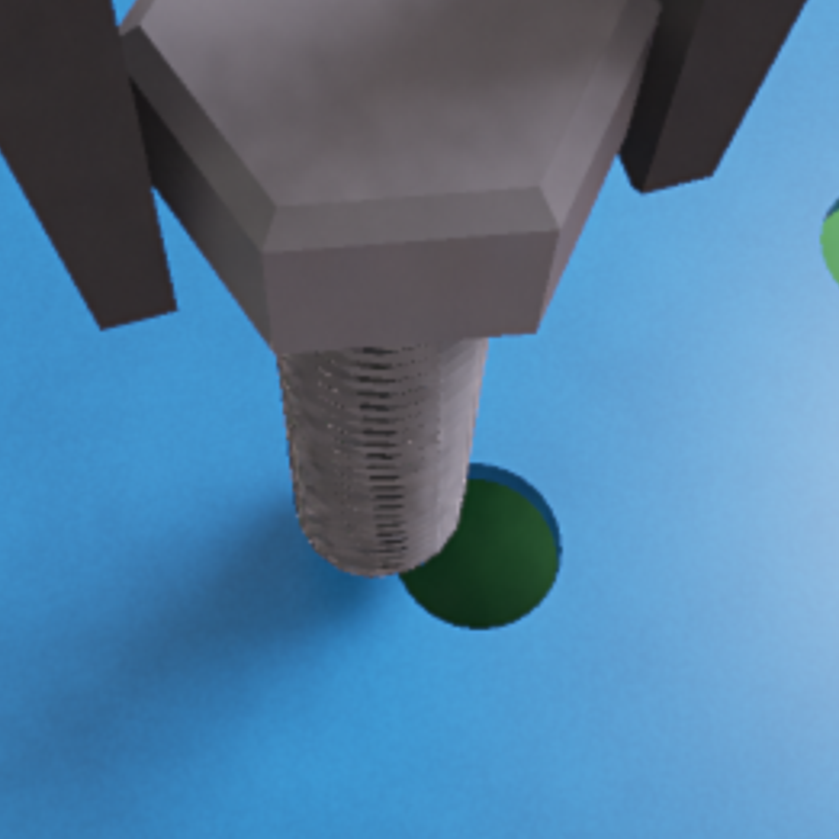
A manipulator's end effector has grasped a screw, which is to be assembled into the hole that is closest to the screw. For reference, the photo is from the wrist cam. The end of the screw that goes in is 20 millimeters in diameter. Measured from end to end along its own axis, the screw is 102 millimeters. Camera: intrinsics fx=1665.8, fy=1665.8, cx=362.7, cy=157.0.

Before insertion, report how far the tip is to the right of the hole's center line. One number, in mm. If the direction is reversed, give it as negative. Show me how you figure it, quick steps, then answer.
Tip at [377, 496], hole at [476, 544]
Gap along the axis ≈ 11.1 mm
Pushed straight in, it lands at [376, 525]
Its miss has a component of 101.7 px to the left
Scale that way ≈ 8.17 px/mm
Offset = 101.7 / 8.17 = 12.4 mm
=> -12.4
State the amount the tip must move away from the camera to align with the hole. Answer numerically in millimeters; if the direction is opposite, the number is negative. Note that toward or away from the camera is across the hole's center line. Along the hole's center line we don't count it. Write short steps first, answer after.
Tip at [377, 496], hole at [476, 544]
Gap along the axis ≈ 11.1 mm
Pushed straight in, it lands at [376, 525]
Its miss has a component of 6.9 px further from the camera
Scale that way ≈ 7.97 px/mm
Offset = 6.9 / 7.97 = 0.9 mm
=> -0.9
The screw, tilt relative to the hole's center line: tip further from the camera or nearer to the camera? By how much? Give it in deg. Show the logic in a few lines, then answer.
If it were straight, the screw would be seen about 19° from end-on
It's seen about 17° from end-on
Its upper end leans 19 - 17 = 2° nearer to the camera, so its tip points further from the camera
=> 2° further
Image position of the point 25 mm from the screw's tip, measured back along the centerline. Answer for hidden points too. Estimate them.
[378, 423]
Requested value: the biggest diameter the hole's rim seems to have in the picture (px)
171
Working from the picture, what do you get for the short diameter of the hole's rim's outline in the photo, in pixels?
164
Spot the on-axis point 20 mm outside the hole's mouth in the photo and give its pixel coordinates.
[487, 491]
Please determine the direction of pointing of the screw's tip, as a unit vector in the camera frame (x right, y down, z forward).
[0.00, 0.48, 0.88]
